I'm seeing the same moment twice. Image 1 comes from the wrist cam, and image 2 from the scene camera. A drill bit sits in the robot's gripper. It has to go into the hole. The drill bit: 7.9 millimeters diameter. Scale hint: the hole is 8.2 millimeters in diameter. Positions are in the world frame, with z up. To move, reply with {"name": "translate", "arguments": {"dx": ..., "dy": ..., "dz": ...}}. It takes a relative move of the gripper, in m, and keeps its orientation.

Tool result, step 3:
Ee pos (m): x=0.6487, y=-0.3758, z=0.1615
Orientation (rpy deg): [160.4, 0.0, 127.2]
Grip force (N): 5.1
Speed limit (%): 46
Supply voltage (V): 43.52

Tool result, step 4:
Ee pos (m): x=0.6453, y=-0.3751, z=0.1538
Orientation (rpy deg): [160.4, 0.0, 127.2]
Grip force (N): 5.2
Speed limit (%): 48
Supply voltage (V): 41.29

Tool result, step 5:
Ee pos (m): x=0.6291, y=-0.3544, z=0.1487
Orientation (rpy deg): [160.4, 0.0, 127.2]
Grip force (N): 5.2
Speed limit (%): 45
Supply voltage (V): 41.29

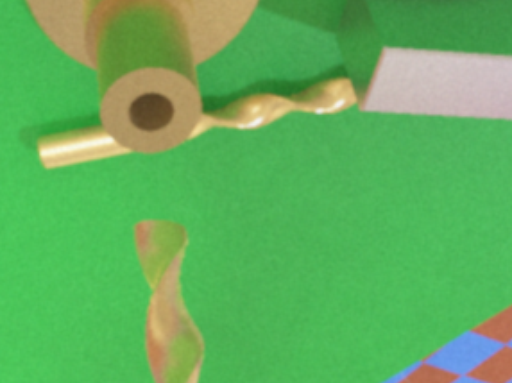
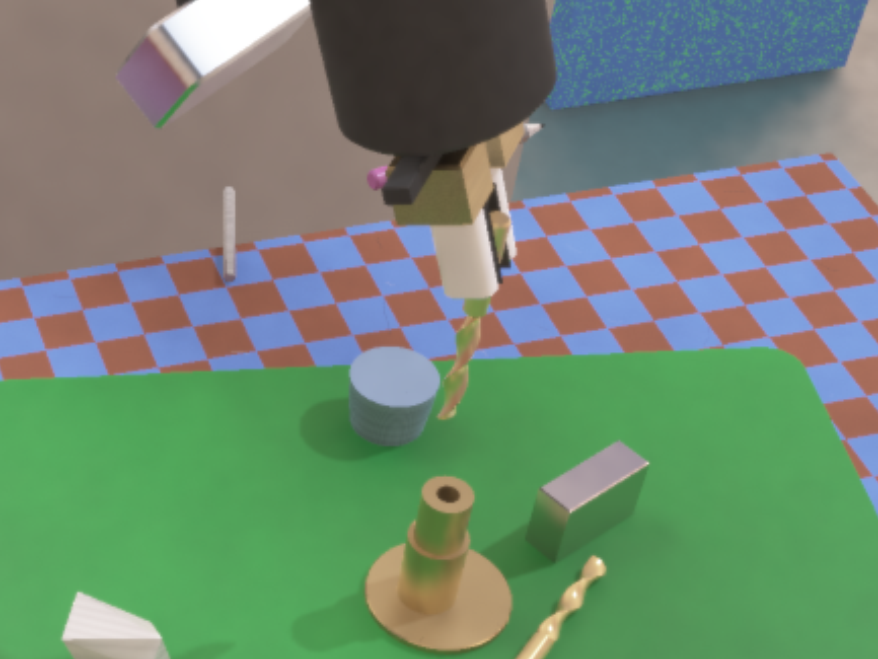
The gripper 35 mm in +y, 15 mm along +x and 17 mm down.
{"name": "translate", "arguments": {"dx": 0.0150, "dy": 0.0350, "dz": -0.0170}}
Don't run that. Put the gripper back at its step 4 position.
{"name": "translate", "arguments": {"dx": 0.0162, "dy": -0.0207, "dz": 0.0051}}
